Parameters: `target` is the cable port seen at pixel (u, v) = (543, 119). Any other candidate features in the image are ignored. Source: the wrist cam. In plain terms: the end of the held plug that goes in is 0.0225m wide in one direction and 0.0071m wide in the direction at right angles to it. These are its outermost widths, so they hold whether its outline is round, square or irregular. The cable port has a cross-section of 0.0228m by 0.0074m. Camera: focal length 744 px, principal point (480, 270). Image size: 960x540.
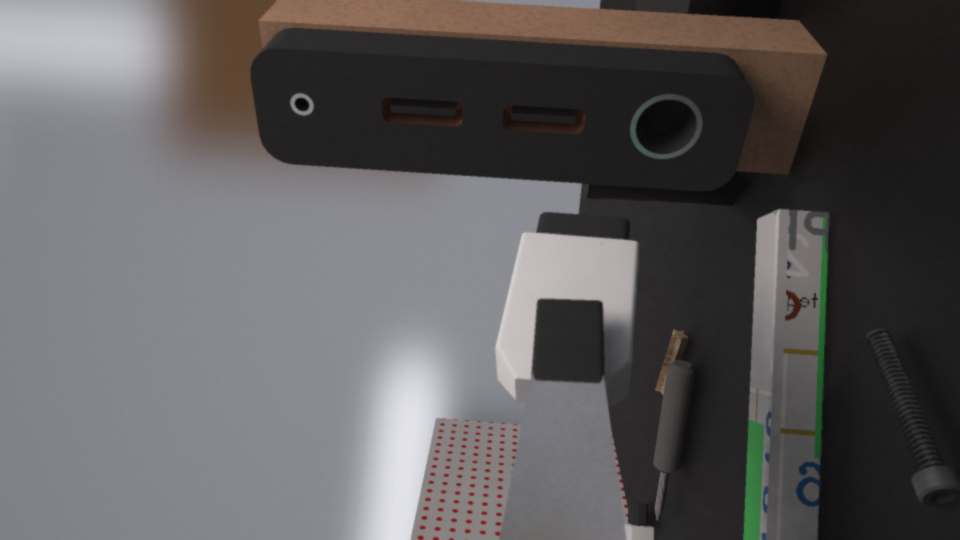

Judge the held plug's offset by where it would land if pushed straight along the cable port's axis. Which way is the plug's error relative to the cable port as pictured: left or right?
Right

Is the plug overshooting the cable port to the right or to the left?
right

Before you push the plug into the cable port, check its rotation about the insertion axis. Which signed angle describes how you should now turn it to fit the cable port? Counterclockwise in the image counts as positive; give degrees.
-5°

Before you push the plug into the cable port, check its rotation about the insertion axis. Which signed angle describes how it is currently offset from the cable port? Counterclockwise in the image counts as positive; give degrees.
+5°

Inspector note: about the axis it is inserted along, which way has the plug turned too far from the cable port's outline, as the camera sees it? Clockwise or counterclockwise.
counterclockwise

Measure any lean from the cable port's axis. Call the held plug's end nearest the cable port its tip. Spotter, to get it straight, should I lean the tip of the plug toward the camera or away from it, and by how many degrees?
Away from the camera, 7°

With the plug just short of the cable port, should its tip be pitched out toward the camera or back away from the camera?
Back away from the camera

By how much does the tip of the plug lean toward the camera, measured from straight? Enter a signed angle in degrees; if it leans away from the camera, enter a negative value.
7°

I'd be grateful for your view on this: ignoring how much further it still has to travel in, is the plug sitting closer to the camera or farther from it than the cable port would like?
farther

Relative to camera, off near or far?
Far

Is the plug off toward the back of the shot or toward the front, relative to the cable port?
Toward the back

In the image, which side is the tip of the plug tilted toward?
Right

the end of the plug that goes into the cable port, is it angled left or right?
right
